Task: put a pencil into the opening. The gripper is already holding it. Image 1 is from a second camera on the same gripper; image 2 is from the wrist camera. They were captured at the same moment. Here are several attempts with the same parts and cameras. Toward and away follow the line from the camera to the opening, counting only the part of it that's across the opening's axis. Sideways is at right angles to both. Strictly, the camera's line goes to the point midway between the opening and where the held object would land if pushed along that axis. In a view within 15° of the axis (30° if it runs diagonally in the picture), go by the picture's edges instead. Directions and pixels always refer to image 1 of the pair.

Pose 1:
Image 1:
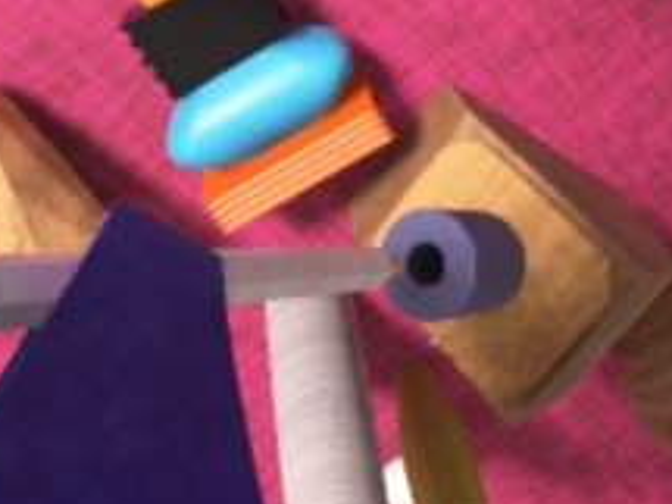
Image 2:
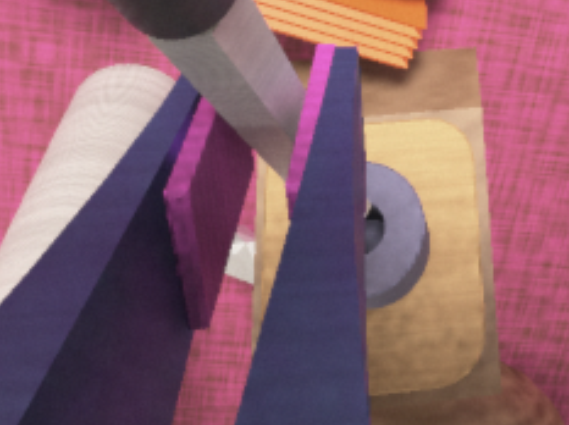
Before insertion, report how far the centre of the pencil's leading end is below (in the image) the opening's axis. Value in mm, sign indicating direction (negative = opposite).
-0.3

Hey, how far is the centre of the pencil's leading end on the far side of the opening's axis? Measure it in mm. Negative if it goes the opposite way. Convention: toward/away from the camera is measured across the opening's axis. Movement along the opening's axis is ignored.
0.2

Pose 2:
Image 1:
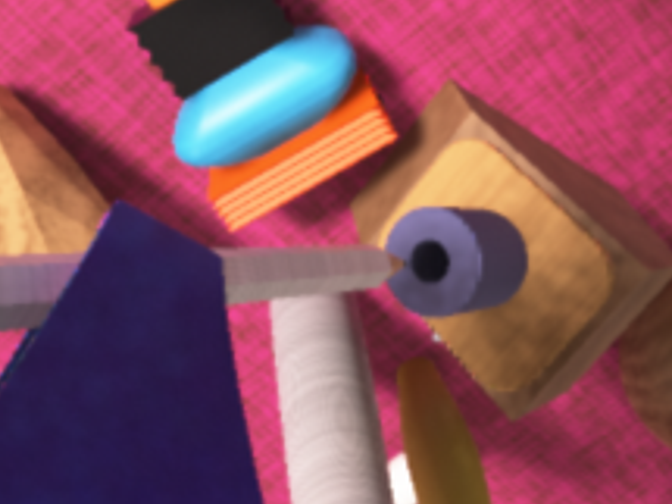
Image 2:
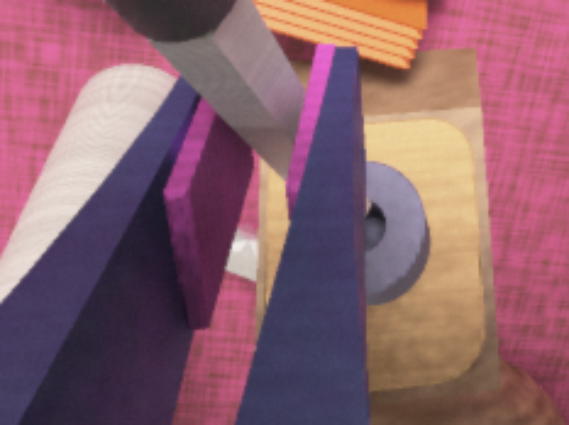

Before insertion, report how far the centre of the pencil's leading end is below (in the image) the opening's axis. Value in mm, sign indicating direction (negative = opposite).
0.0

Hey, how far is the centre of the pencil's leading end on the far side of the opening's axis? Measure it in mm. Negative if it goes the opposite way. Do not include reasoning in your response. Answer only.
0.0

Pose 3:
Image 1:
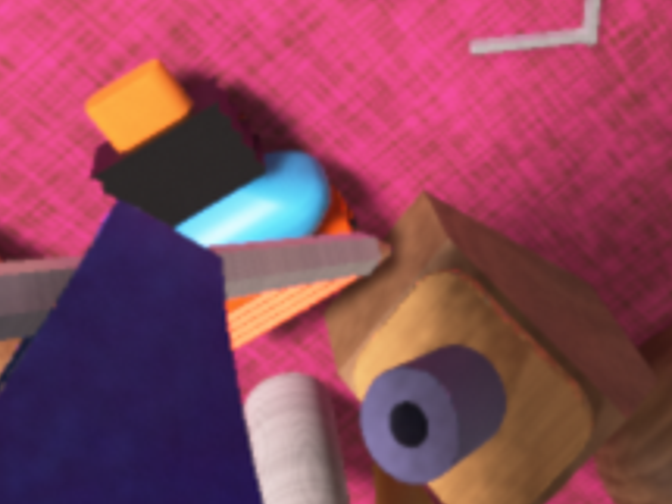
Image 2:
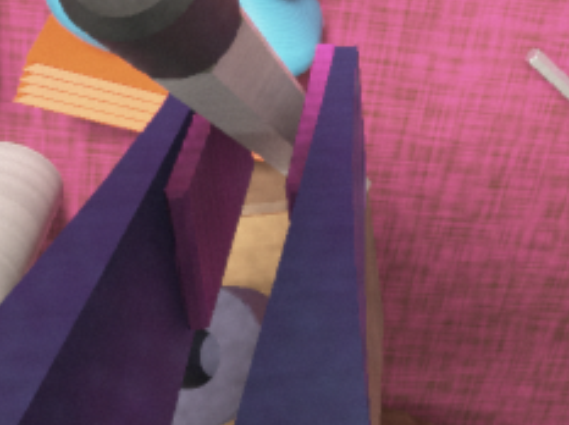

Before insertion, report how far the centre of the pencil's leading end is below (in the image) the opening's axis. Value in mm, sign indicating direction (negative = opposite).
-31.1
